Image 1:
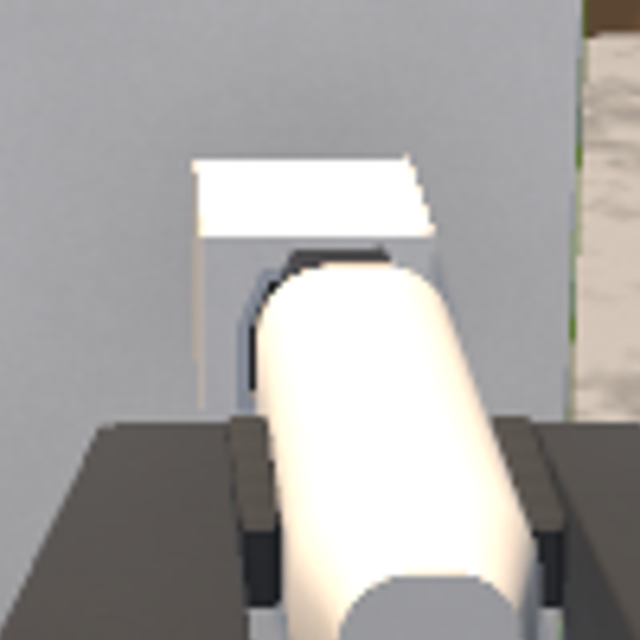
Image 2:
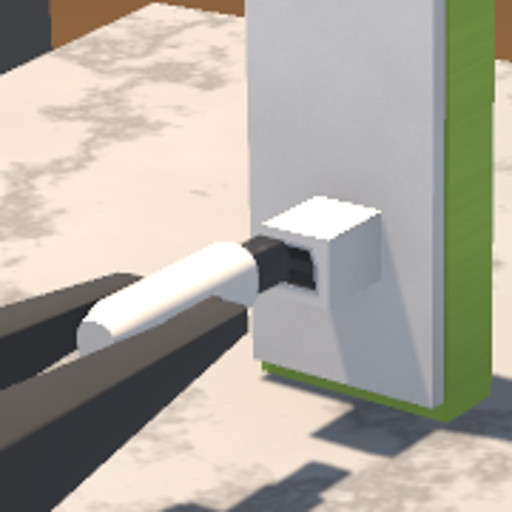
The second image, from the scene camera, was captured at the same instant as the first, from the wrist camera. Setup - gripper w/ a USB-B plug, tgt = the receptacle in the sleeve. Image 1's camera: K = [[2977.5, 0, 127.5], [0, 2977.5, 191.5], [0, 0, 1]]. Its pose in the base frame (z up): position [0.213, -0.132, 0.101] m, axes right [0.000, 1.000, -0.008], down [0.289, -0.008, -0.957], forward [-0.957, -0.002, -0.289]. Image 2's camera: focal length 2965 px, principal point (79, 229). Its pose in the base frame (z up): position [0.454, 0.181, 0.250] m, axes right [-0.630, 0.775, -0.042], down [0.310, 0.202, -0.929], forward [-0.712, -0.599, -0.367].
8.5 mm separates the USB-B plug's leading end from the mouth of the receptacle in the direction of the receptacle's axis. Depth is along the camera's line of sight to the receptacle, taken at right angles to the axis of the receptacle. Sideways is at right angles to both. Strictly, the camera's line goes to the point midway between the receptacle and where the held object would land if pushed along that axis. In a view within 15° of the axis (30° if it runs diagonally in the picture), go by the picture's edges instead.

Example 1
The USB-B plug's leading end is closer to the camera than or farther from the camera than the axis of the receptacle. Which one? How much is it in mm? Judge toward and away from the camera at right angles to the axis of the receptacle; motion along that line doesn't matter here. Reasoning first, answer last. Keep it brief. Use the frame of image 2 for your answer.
Image 2: tip at (272, 255), receptacle at (296, 266)
Image 1: tip at (337, 304), receptacle at (316, 340)
Let g be the gap along the axis, d the offset away from image 2's camera, and s the offset downward in image 2
s ≈ -4.0 mm
In image 2 it looks 2.8 mm out along the axis: 0.66 g + 0.75 d = 2.8
In image 1 it looks 1.6 mm across the axis (right is positive): -0.91 d + 0.42 s = 1.6
Solving: g = 8.3 mm, d = -3.6 mm
Answer: 3.6 mm closer
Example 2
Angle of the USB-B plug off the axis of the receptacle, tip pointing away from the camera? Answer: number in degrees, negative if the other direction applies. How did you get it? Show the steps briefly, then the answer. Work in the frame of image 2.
Tip at (272, 255)
50 mm back along its center line: (106, 340)
If it were straight, that would be at (104, 346)
The difference has a component of 4.1 px closer to the camera
At about 4.06 px/mm, that's 4.1 / 4.06 = 1.0 mm
Its tail end leans asin(1.0 / 50) = 1° that way, so its tip points farther from the camera
Answer: 1
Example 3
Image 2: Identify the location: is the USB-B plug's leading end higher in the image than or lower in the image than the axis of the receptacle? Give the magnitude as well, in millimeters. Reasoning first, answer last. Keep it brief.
Tip at (272, 255), receptacle at (296, 266)
Gap along the axis ≈ 8.5 mm
Pushed straight in, it lands at (298, 241)
Its miss has a component of 21.3 px up in the image
Scale that way ≈ 5.31 px/mm
Offset = 21.3 / 5.31 = 4.0 mm
Answer: 4.0 mm higher
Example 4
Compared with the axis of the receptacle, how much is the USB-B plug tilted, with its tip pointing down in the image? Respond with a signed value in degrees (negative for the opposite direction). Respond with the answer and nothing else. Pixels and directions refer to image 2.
1
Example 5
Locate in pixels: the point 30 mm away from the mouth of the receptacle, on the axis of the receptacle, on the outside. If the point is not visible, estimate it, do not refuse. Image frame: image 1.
(350, 524)
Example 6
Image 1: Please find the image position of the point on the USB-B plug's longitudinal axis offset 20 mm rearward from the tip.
(365, 414)
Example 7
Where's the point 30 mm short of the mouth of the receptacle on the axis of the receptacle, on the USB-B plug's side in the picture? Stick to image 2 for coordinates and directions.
(200, 319)
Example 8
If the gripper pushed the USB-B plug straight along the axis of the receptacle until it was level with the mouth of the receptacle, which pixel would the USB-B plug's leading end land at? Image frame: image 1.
(328, 260)
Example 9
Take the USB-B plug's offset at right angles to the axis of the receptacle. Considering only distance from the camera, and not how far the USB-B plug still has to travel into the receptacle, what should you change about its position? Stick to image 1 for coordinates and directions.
Move it farther from the camera
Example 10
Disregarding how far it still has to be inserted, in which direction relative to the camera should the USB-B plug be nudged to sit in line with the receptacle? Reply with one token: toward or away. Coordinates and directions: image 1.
away
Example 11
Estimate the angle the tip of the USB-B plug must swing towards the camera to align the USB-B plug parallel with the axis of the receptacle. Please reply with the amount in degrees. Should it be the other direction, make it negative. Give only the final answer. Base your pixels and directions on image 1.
1
